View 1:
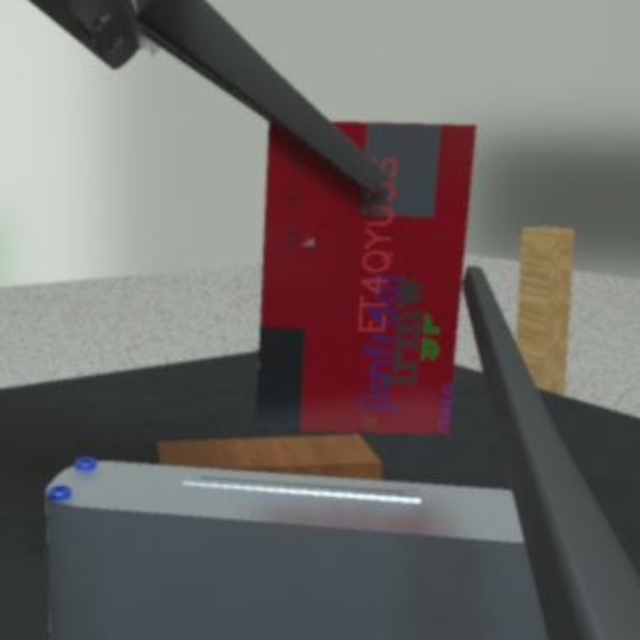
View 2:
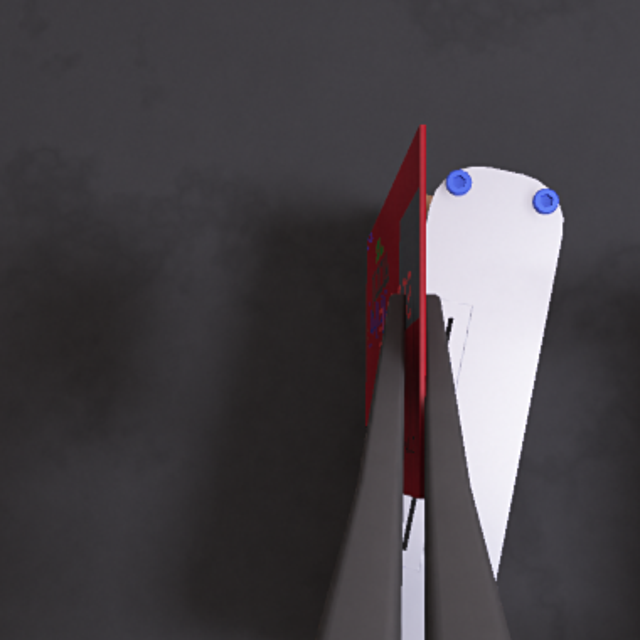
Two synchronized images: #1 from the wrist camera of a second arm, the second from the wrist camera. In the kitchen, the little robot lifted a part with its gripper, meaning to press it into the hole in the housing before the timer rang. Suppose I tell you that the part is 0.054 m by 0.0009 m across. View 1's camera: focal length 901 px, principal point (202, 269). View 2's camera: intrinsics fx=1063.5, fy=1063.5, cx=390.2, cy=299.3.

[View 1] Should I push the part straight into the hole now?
Not yet. Tilt the part's tail end 2° left and 4° away from the camera, pivoting on its tip. Twist it 11° clockwise, as seen from its tail end. Move the part 14 mm left and 16 mm toward the camera. Then guide it straight in.
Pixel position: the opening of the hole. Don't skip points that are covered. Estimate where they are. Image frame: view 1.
(300, 484)
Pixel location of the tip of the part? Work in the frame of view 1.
(351, 431)
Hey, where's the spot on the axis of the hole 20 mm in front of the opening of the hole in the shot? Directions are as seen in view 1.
(301, 412)
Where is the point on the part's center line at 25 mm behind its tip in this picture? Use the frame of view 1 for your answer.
(357, 346)
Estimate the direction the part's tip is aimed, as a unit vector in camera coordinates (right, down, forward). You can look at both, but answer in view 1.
[-0.03, 0.98, 0.22]
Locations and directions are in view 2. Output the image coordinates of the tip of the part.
(368, 360)
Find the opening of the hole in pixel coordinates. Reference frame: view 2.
(427, 432)
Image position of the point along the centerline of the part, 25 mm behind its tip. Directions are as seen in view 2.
(379, 349)
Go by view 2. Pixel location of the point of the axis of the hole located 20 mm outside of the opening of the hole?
(434, 432)
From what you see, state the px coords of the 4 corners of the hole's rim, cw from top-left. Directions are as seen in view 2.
(447, 321), (452, 322), (407, 546), (402, 544)
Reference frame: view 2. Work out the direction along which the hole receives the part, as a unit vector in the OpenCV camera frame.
[-0.04, 0.12, 0.99]
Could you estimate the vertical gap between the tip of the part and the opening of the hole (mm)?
10
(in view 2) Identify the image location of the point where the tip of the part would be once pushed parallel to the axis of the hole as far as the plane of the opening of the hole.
(367, 363)
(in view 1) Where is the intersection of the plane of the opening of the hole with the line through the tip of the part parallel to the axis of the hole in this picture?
(350, 465)
